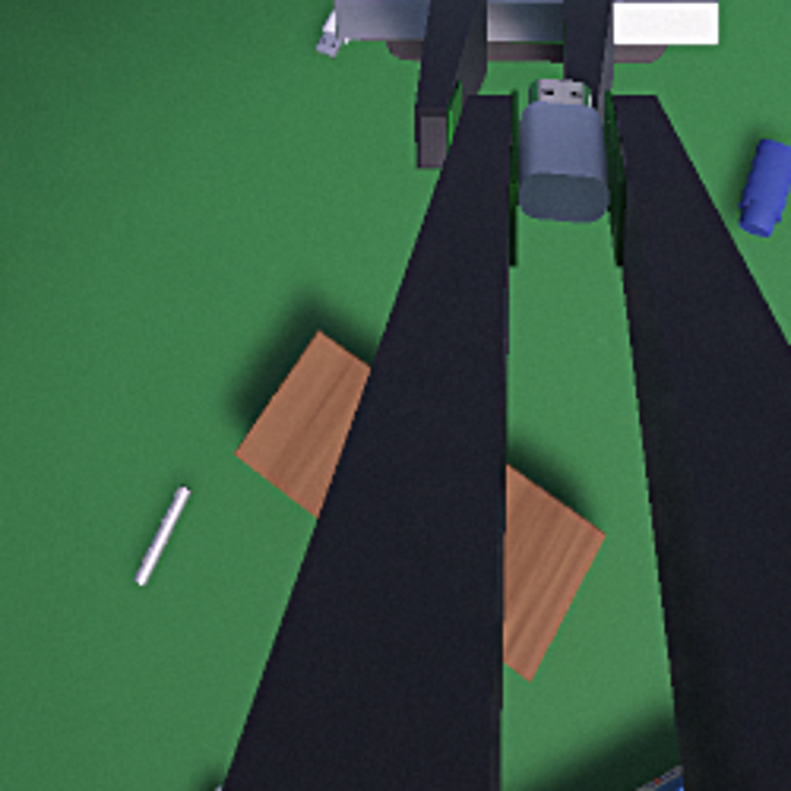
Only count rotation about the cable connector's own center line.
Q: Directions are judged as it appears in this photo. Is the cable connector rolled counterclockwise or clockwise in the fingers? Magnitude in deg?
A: clockwise, 6 deg
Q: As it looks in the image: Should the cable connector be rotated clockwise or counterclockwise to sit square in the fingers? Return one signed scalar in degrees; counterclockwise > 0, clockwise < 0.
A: 6
